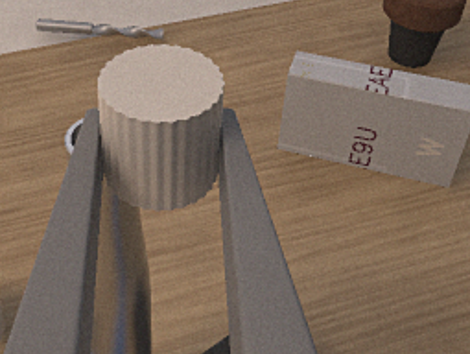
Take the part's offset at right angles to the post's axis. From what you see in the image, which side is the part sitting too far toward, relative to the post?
The right

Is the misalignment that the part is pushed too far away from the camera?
No

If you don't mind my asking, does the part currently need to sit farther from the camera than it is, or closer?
farther
